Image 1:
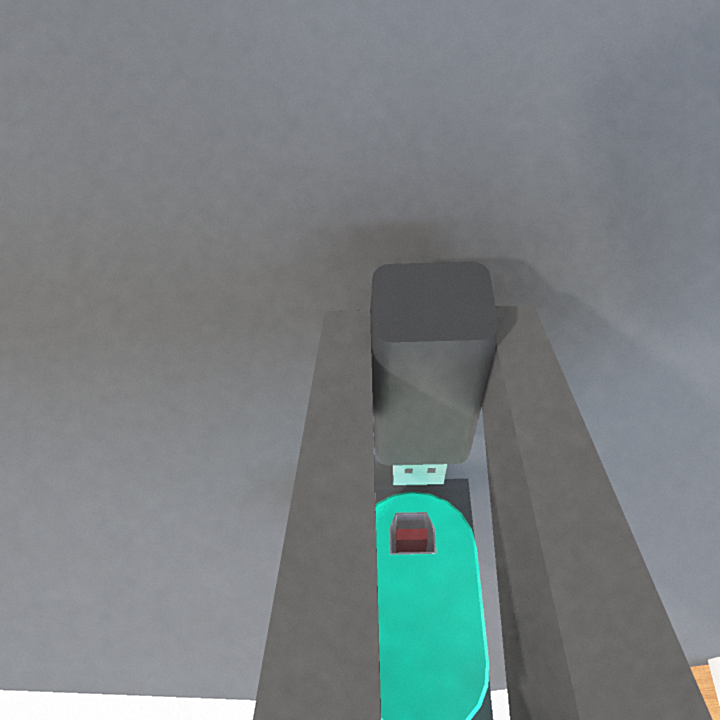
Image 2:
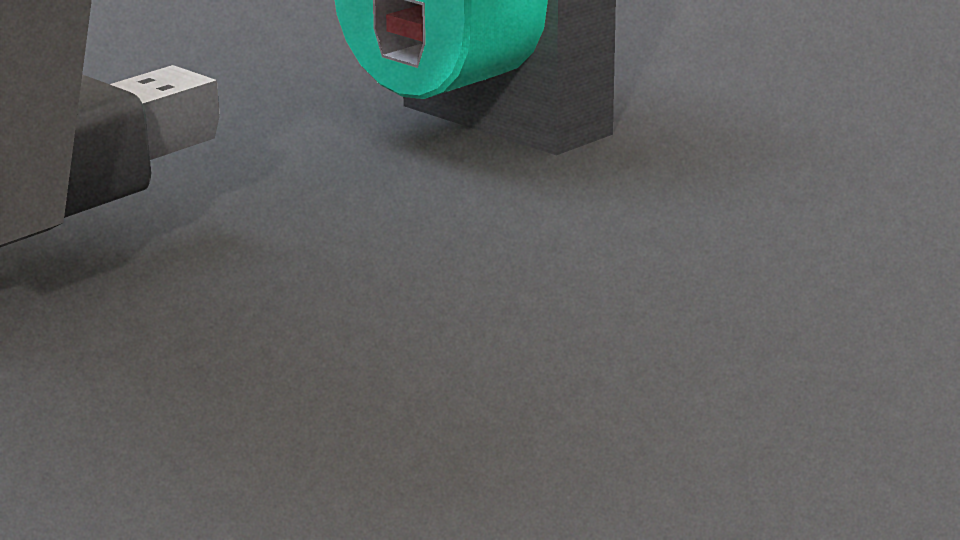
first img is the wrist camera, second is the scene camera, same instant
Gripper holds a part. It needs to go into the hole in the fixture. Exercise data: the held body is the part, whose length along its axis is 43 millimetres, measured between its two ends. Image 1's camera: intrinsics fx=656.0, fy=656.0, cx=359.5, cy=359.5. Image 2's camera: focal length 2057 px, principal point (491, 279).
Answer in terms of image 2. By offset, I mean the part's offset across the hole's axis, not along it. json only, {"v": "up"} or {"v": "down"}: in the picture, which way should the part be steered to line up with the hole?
{"v": "up"}
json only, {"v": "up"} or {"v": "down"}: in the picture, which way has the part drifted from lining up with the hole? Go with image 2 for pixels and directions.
{"v": "down"}
